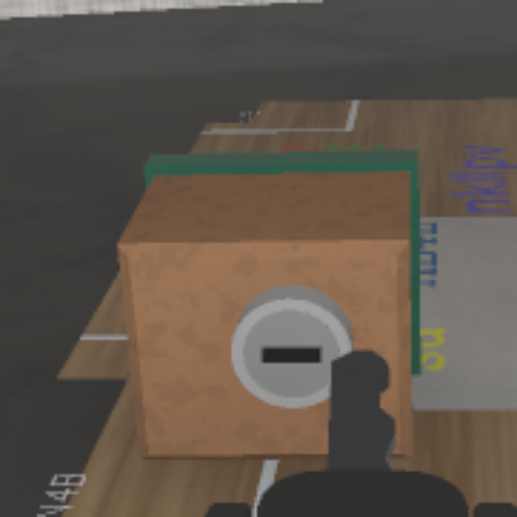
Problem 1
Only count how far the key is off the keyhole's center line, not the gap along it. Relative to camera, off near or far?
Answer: Near
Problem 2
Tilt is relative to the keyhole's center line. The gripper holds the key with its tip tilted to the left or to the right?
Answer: The tip is tilted to the left.
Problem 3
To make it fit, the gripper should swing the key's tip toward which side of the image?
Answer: Right
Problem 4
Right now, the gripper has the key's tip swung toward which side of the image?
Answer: Left
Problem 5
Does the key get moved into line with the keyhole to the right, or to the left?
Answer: left
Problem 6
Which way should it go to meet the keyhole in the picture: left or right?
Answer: Left
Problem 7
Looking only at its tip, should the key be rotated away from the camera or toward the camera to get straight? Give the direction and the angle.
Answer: Away from the camera, 4°
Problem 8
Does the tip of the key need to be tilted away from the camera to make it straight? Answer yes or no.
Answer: yes
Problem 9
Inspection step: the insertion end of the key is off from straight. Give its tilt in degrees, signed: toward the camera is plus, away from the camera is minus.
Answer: 4°
